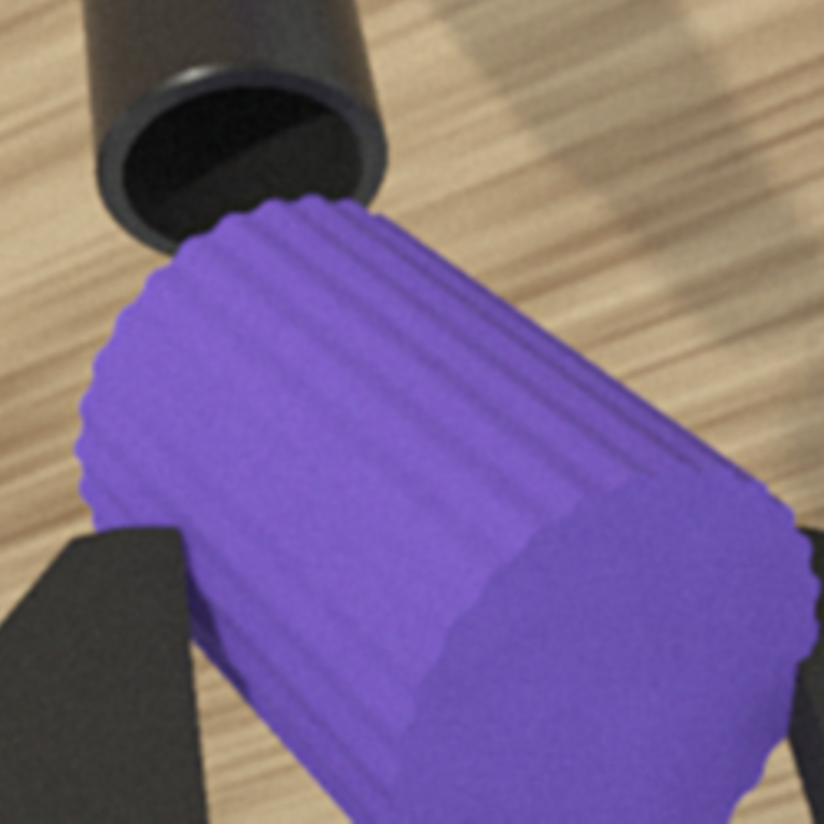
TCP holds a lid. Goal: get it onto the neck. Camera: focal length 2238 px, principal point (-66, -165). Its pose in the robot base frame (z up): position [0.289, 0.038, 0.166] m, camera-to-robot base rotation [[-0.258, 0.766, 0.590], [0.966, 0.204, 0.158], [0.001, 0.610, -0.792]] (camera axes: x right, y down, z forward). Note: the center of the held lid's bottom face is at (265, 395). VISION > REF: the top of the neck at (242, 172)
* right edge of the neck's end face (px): (389, 153)
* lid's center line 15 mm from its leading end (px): (421, 535)
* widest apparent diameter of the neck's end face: 296 px
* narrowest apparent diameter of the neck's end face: 204 px
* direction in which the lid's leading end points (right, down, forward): [-0.42, -0.27, 0.87]
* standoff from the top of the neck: 15.6 mm
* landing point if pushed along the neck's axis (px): (236, 197)
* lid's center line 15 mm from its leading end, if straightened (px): (299, 624)
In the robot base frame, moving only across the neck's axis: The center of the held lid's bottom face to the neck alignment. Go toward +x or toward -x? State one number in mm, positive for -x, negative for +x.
2.3
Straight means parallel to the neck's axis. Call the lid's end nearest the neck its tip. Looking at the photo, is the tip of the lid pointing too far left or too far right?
It's pointing too far left.
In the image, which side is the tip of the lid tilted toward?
Left
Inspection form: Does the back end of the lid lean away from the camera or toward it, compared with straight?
The back end leans 15° toward the camera.
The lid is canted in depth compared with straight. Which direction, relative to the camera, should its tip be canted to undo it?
Toward the camera
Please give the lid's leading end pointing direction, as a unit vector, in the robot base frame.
[0.41, -0.32, -0.85]
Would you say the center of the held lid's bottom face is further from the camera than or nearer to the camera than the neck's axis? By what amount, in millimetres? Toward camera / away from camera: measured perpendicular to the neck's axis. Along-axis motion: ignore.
2.2 mm further
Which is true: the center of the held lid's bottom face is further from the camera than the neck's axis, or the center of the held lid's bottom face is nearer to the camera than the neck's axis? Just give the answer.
further
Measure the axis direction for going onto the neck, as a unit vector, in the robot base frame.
[0.00, 0.00, -1.00]
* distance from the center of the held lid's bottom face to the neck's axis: 2.3 mm
